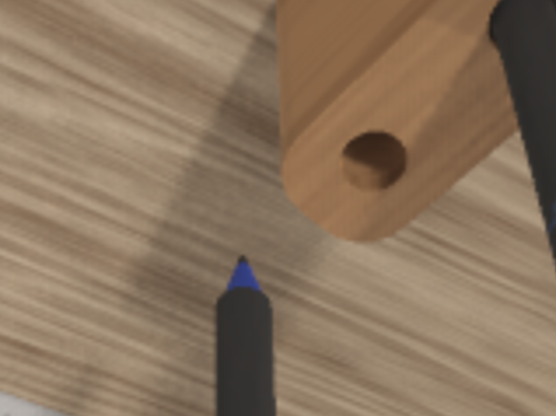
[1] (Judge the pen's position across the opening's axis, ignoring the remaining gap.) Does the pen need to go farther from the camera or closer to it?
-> Closer to the camera, by 14.1 mm.
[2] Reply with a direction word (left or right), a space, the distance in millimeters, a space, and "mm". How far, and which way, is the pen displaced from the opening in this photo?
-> left 20.5 mm
